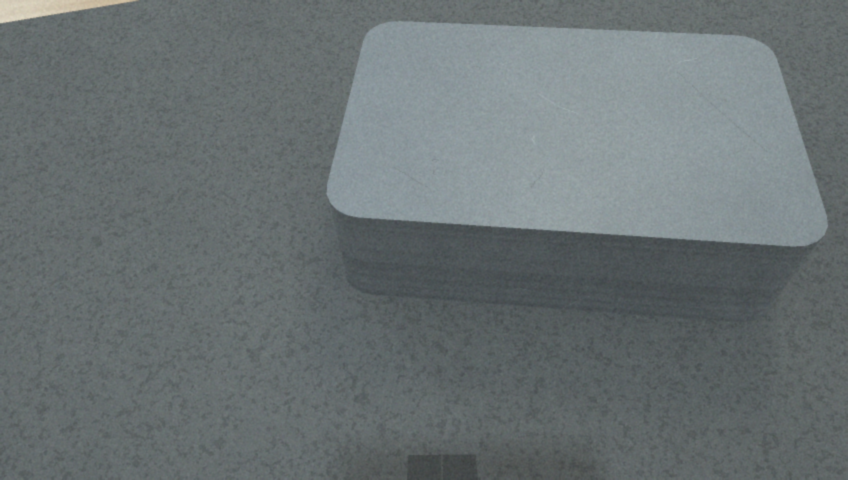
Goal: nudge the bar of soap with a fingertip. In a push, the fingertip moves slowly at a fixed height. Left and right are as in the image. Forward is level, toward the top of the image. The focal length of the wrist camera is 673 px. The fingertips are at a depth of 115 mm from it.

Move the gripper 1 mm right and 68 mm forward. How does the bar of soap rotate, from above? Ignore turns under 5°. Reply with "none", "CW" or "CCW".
CW

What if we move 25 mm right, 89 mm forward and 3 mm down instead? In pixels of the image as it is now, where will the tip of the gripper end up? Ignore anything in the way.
[537, 121]

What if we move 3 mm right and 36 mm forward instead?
[453, 294]
